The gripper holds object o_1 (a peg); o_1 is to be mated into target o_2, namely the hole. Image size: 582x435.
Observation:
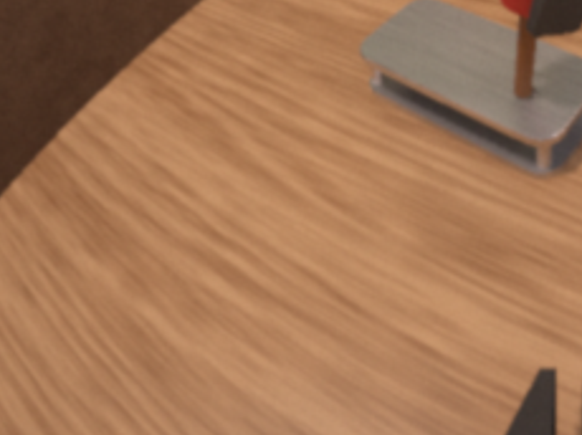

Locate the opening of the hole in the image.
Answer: (525,92)
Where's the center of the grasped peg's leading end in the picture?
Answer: (522,91)
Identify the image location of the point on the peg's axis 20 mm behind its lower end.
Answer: (526,47)
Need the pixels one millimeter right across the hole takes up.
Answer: 3.0
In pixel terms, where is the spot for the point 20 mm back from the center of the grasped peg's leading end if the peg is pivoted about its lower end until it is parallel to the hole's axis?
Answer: (519,45)
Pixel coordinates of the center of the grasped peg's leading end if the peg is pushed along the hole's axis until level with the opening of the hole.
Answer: (522,94)
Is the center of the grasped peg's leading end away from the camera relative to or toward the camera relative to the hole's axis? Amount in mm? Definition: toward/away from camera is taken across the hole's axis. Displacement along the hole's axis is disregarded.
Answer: 0.7 mm toward
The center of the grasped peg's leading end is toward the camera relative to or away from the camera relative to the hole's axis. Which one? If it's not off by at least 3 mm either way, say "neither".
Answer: neither
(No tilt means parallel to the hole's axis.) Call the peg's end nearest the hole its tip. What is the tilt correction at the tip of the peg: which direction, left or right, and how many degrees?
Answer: Right, 6°
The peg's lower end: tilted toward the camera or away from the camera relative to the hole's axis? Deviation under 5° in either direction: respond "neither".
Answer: neither
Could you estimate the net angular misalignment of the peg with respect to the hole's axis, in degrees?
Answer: 6
